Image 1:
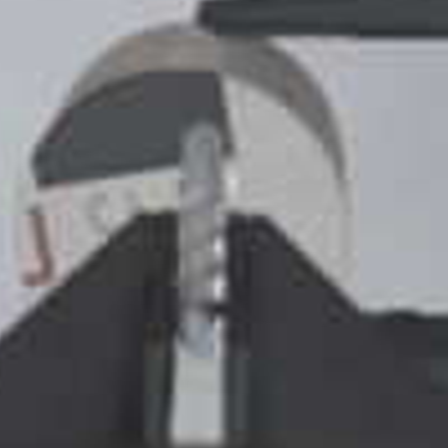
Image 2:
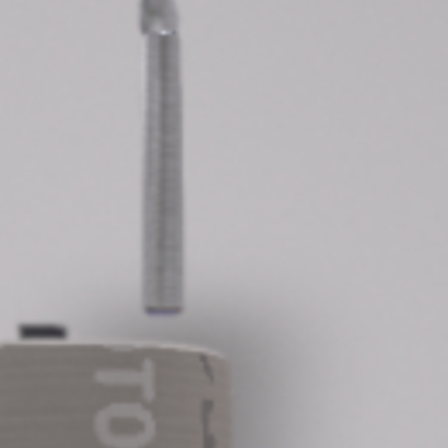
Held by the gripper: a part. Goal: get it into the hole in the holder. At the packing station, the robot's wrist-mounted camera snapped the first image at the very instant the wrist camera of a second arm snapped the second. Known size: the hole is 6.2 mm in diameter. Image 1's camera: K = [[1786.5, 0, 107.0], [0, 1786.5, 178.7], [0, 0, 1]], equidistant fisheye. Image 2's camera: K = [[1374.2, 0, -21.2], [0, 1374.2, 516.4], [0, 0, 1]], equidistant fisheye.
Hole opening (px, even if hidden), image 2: (95, 360)

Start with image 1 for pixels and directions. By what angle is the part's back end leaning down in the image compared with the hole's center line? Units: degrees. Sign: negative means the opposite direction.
-1
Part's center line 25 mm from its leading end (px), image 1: (202, 192)
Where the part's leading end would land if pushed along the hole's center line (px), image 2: (164, 359)
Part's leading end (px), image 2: (163, 313)
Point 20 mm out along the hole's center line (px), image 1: (192, 238)
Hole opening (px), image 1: (202, 192)
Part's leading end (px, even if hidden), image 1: (203, 141)
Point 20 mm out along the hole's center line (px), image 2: (90, 189)
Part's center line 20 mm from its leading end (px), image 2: (161, 142)

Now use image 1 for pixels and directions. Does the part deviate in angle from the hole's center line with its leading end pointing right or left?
Left
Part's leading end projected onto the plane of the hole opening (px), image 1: (206, 131)

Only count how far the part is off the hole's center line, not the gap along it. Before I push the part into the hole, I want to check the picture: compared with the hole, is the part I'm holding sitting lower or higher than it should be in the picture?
higher

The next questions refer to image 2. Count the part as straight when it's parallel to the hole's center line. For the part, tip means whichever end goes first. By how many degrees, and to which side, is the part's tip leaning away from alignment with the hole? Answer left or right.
2 degrees, left

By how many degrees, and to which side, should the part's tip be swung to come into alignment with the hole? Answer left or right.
2 degrees, right
